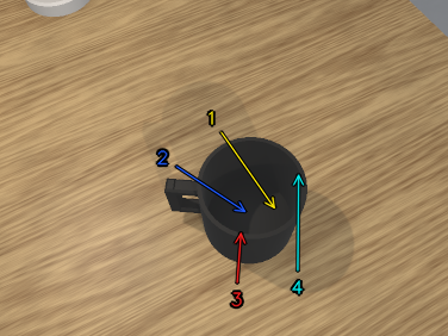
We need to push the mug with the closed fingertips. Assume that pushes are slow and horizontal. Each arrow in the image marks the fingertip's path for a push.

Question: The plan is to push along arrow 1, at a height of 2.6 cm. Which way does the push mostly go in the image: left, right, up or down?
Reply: down

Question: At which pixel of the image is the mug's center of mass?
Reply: [243, 205]

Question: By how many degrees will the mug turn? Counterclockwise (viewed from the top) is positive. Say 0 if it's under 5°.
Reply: -46
